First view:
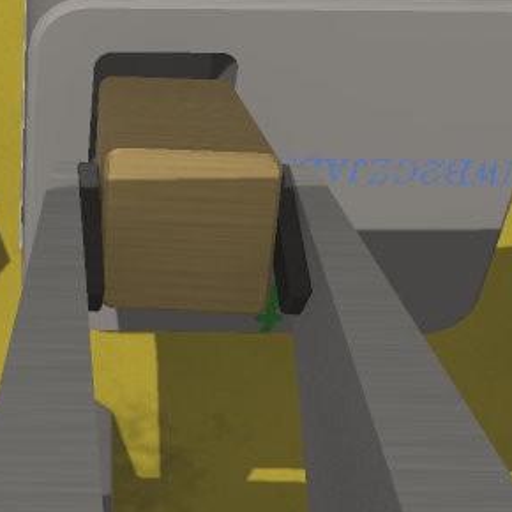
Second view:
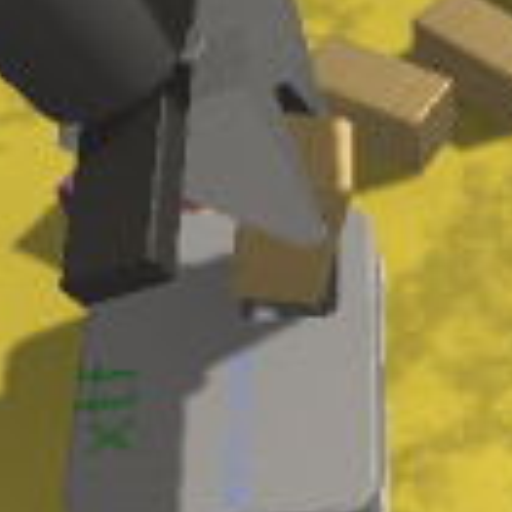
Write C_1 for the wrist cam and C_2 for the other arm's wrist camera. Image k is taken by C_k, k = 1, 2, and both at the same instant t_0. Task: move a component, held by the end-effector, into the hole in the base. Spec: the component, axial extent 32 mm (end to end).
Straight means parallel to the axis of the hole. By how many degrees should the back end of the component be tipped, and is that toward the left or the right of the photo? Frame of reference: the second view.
16°, toward the left.
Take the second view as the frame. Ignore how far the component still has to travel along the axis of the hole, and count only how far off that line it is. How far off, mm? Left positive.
1.6 mm
